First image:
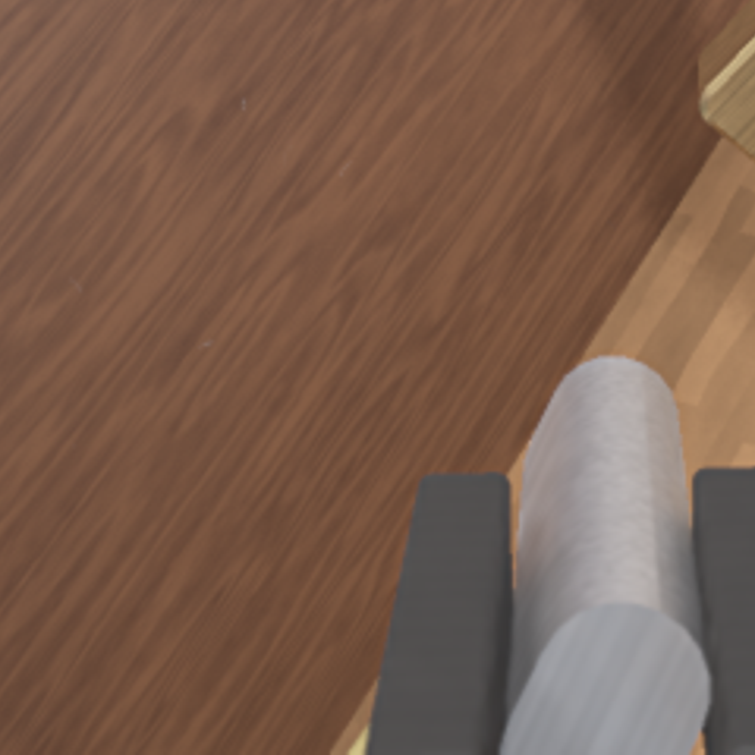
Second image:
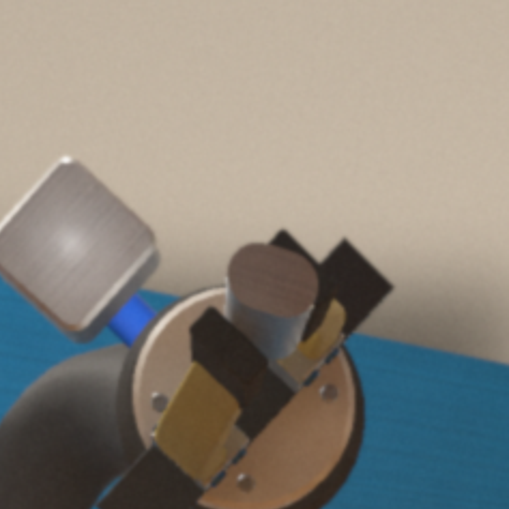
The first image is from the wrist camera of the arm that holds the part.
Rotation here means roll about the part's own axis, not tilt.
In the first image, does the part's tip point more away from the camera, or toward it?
away

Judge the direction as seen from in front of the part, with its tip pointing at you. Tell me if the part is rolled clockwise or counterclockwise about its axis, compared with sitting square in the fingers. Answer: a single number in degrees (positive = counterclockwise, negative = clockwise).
27

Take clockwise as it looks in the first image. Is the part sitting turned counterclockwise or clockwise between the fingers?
clockwise

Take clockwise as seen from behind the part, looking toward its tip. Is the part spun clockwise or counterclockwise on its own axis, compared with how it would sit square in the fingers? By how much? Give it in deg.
clockwise, 27 degrees
